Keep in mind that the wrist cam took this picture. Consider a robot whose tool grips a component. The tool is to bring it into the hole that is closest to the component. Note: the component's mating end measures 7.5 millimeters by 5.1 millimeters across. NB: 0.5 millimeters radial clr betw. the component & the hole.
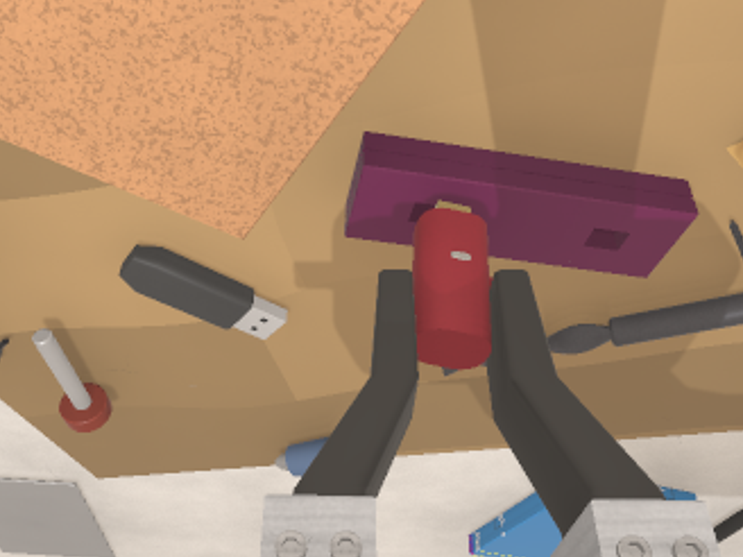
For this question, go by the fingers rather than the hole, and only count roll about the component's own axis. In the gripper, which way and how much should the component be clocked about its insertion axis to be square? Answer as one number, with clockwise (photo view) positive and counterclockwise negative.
-12.7°
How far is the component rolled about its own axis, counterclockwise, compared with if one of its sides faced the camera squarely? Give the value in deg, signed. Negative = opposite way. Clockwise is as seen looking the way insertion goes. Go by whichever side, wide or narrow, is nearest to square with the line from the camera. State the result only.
-19.6
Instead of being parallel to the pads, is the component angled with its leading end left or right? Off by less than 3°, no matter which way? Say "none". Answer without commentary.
right
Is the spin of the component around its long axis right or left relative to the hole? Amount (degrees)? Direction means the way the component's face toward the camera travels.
right, 2.8°
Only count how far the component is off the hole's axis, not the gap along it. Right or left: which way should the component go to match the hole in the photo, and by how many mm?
Left, 4.5 mm
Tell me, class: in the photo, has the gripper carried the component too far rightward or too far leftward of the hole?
It has carried it too far rightward.
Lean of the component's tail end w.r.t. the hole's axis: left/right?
left
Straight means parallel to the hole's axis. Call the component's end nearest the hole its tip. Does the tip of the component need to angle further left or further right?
Further left
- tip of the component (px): (450, 211)
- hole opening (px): (430, 214)
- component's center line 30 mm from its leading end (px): (450, 319)
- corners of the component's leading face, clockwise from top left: (437, 199), (470, 206), (462, 222), (430, 215)
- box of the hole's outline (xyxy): [408, 202, 452, 226]
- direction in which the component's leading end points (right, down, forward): [0.10, -0.82, 0.57]
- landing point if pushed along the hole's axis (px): (450, 210)
